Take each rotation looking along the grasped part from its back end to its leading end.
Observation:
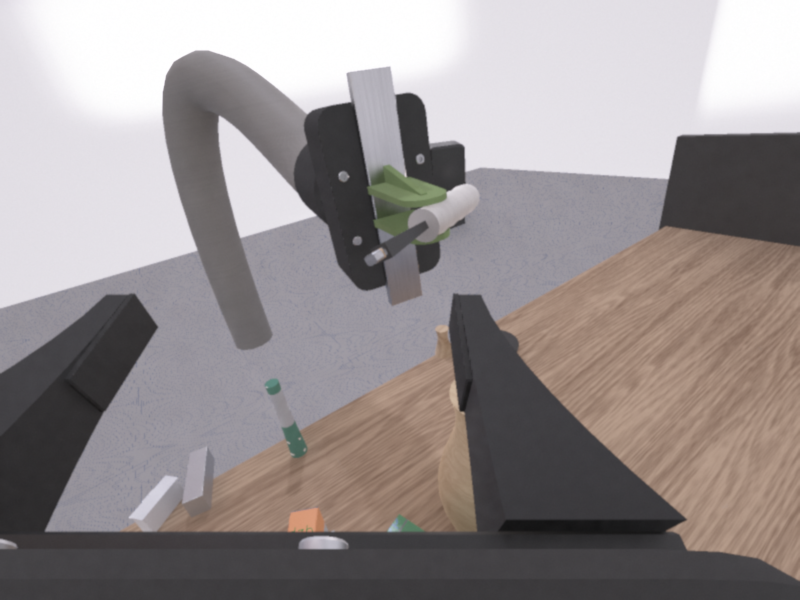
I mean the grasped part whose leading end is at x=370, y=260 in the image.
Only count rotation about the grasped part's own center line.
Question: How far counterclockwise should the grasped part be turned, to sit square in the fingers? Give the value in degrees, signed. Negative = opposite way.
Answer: 25
